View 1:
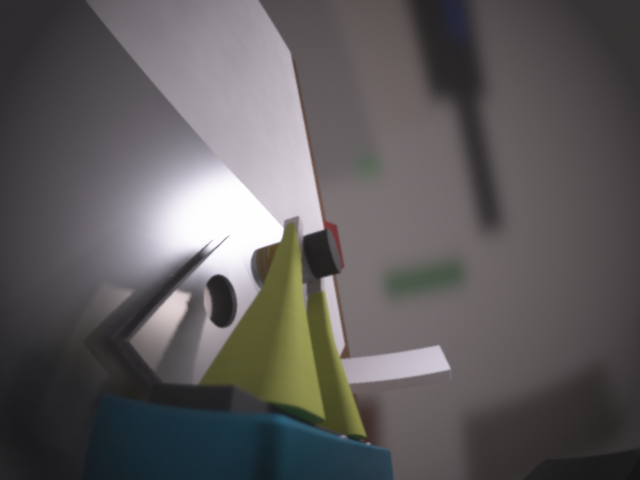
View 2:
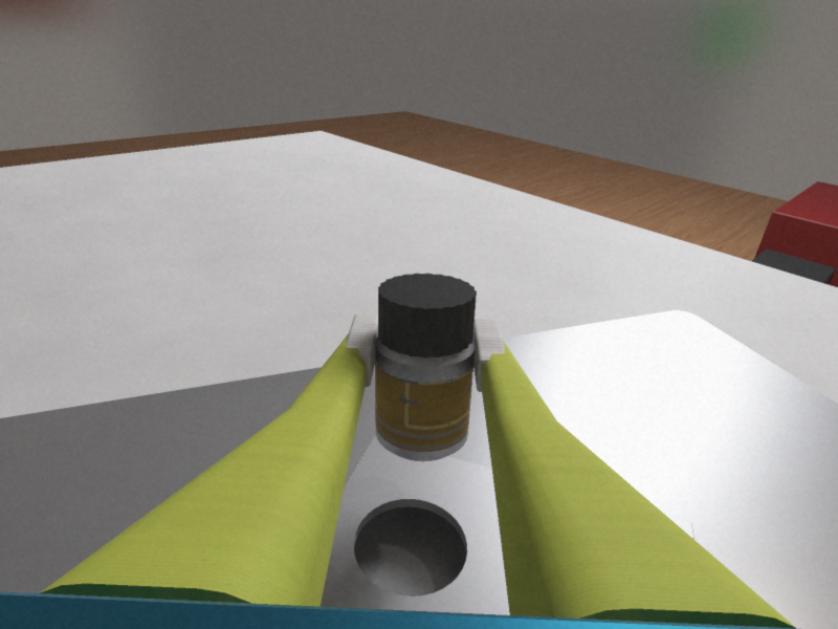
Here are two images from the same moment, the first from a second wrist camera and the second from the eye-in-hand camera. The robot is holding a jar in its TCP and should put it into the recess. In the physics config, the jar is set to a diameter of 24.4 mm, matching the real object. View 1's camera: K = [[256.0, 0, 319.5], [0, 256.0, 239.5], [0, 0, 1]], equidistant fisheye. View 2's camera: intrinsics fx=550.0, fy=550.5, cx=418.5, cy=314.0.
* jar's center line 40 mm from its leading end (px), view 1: (331, 251)

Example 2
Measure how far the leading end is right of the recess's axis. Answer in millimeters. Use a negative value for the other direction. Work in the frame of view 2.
+0.3

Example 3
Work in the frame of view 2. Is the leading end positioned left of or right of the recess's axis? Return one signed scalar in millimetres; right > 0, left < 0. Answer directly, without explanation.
+0.3

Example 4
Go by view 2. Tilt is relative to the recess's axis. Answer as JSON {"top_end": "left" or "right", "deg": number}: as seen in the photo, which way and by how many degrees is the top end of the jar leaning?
{"top_end": "left", "deg": 2.4}

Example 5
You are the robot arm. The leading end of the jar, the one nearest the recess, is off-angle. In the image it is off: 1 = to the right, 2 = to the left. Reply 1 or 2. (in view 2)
1

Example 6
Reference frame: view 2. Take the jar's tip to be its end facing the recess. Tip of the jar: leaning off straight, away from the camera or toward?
Toward

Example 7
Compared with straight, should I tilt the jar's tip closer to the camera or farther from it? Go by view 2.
Farther from the camera.
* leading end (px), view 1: (260, 271)
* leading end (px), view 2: (421, 436)
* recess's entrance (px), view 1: (221, 301)
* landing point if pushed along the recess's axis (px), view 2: (417, 486)
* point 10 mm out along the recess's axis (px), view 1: (237, 299)

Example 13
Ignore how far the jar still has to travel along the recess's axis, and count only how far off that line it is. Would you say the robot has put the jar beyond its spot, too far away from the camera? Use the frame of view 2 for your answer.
Yes

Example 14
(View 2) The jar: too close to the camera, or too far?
Too far
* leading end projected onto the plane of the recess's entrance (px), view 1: (232, 275)
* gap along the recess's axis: 18.5 mm
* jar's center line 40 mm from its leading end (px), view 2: (426, 296)
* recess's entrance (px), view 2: (410, 543)

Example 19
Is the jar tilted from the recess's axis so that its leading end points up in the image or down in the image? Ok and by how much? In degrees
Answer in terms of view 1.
down, 5.5°
